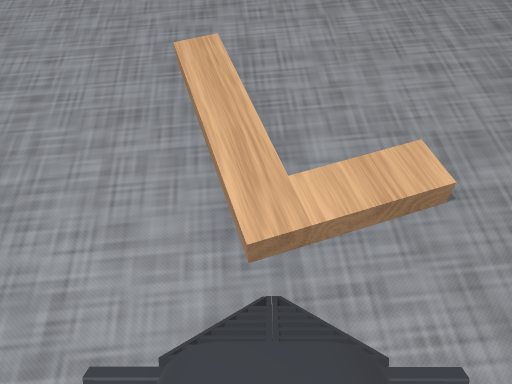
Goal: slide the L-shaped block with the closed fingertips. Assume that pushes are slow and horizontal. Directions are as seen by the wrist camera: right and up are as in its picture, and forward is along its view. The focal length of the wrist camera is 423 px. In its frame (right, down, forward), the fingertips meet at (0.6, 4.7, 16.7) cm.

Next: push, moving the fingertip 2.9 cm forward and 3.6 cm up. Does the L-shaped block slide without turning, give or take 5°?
Yes
